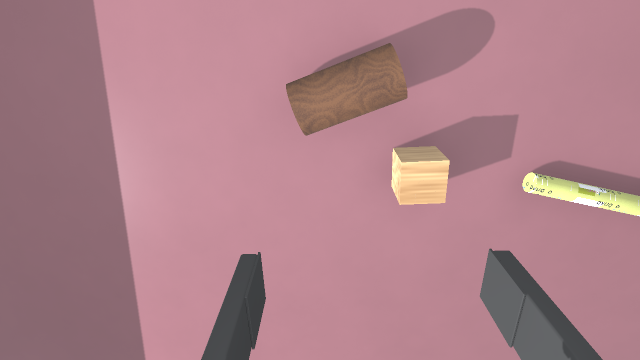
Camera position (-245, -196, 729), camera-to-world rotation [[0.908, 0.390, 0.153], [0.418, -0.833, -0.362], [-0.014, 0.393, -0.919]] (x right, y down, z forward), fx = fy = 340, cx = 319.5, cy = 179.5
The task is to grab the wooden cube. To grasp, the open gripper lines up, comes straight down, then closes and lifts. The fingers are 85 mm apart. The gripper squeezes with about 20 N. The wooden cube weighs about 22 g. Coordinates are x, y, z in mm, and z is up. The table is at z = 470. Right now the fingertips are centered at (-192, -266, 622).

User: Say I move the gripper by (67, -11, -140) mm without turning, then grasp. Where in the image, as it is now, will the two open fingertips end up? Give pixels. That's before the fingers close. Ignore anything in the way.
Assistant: (363, 201) and (469, 199)

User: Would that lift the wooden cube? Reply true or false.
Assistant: true

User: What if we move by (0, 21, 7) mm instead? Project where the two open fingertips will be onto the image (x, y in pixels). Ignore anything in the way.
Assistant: (281, 244) and (528, 240)

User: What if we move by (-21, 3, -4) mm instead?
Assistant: (217, 243) and (438, 240)

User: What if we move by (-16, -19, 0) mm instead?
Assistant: (208, 297) and (420, 294)
